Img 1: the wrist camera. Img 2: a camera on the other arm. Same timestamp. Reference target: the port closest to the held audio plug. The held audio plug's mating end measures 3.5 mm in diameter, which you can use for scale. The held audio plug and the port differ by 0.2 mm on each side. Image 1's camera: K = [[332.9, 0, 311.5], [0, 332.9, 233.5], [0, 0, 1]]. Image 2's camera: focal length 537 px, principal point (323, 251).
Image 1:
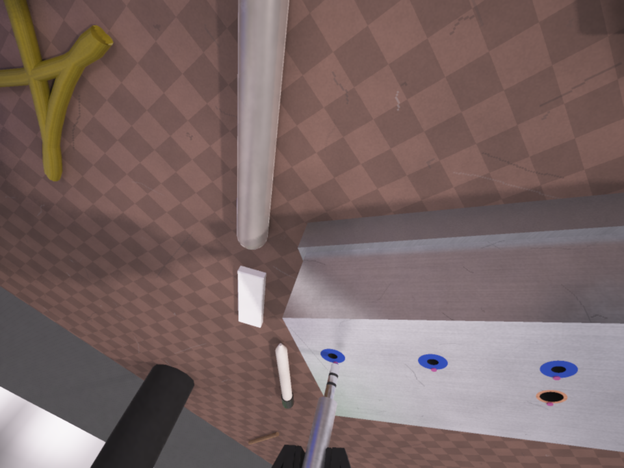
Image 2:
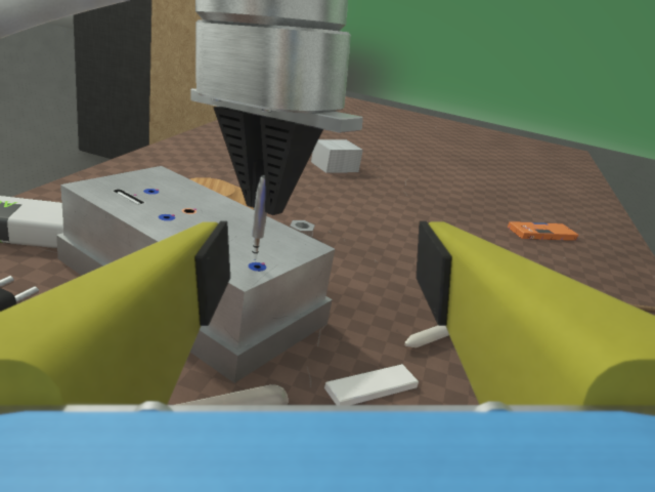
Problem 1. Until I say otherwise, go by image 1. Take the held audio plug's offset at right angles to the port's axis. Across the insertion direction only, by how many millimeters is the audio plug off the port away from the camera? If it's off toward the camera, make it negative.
-1.3 mm

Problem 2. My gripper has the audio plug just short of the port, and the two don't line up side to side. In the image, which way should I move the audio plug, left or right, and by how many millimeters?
Left, 1.8 mm

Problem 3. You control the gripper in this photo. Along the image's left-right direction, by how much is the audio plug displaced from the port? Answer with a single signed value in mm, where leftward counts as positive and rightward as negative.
-1.8 mm
